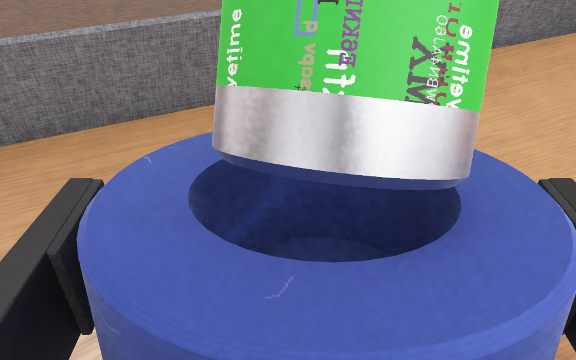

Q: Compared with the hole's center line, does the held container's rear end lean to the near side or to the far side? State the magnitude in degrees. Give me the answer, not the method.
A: Far side, 15.9 degrees
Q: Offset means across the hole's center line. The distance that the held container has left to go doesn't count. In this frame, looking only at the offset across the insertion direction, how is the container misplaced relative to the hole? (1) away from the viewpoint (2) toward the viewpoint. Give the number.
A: 2
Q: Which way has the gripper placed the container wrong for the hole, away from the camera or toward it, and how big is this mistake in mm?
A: Toward the camera, 4.6 mm.
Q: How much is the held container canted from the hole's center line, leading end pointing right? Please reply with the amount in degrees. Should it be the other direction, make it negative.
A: -4.5
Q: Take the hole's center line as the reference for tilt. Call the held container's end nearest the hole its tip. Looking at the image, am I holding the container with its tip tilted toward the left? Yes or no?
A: Yes
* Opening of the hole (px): (322, 185)
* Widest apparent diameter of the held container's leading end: 234 px
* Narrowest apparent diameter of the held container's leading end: 28 px
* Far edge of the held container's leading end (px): (333, 155)
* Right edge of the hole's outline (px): (456, 190)
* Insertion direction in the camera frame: [0.00, 0.91, 0.41]
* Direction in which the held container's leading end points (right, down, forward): [-0.10, 0.98, 0.16]
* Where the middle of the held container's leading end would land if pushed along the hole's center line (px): (334, 195)
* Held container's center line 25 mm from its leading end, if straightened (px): (342, 31)
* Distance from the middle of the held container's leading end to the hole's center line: 5.3 mm
